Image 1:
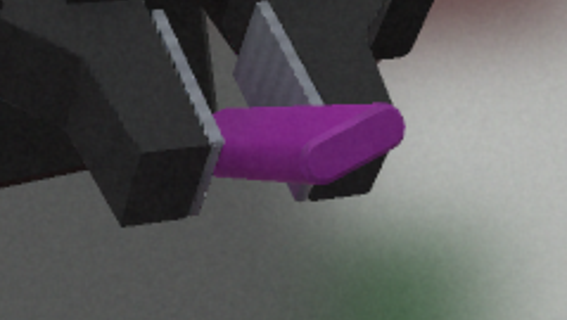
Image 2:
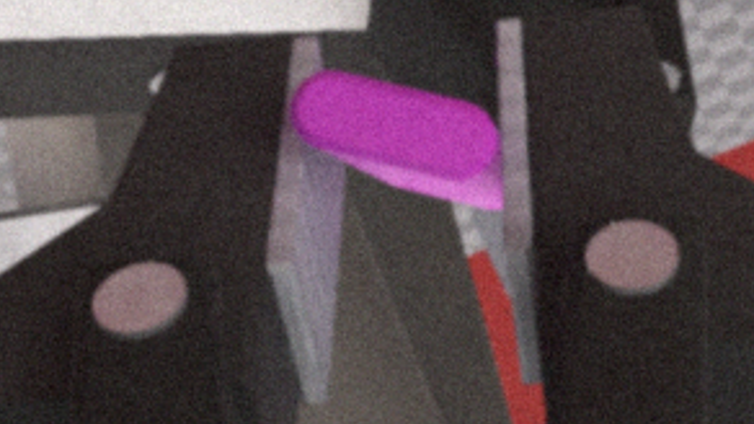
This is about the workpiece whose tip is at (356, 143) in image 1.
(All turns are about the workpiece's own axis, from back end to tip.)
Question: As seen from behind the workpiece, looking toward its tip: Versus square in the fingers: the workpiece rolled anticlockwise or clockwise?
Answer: Clockwise
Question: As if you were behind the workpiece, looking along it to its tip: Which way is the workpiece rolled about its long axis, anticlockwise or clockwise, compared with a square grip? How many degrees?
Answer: Clockwise, 19°
